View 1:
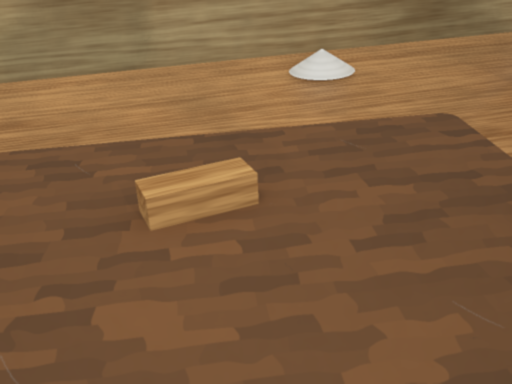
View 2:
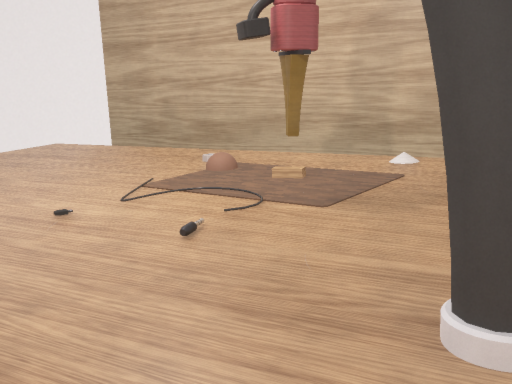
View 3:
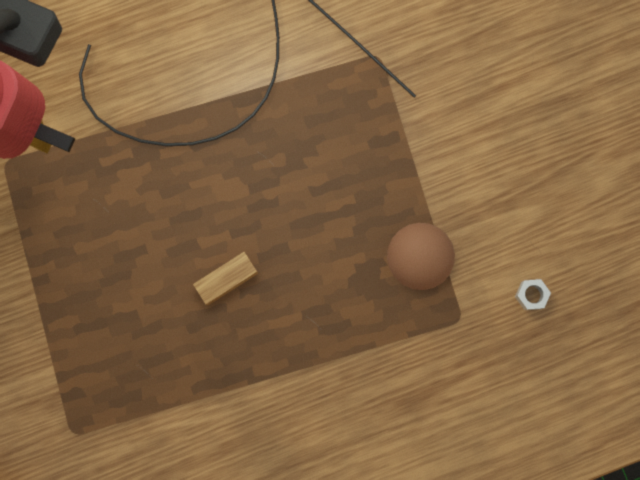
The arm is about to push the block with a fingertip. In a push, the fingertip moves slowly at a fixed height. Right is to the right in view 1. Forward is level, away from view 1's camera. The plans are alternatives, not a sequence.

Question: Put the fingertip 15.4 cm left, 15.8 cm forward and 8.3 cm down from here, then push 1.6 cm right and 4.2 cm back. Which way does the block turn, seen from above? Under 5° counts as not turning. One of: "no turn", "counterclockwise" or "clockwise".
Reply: counterclockwise

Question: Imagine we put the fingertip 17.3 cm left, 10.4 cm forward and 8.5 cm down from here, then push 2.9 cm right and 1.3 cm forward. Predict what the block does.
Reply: It slides along with almost no turn.

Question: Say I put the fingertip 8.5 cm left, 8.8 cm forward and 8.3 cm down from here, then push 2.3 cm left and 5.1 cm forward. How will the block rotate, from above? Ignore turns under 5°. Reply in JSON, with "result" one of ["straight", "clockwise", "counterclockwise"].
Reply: {"result": "counterclockwise"}

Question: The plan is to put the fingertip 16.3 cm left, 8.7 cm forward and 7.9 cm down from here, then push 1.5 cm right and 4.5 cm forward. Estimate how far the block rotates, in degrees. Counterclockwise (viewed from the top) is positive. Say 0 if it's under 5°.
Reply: -29

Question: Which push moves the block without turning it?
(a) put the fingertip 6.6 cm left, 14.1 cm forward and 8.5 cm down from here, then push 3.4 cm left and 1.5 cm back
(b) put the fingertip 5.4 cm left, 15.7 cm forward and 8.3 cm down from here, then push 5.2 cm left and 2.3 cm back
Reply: (b)

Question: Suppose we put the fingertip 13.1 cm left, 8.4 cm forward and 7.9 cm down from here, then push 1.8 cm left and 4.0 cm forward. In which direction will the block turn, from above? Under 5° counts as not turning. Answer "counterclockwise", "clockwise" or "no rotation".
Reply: clockwise

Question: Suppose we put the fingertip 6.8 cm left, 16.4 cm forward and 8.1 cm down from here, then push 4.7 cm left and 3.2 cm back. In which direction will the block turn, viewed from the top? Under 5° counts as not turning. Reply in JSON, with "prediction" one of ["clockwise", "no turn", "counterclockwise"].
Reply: {"prediction": "no turn"}

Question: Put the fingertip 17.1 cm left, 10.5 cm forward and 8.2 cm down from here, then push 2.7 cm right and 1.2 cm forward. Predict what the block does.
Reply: It slides along with almost no turn.

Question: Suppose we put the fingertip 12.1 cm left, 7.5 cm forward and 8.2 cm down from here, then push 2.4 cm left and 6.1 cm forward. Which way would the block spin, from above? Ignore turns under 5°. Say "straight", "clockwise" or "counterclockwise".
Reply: clockwise

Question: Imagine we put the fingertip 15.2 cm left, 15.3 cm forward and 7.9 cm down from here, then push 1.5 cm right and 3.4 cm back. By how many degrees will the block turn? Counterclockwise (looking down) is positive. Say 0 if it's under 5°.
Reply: 30

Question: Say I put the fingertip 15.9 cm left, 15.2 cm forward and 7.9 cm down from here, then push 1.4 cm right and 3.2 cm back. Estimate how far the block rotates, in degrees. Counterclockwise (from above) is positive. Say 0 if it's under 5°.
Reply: 22

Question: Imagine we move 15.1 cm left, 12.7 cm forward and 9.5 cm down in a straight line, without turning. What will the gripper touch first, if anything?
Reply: The block

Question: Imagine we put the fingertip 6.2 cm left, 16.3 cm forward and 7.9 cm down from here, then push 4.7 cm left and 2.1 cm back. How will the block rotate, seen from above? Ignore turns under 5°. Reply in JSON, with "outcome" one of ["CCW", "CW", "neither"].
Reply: {"outcome": "CCW"}
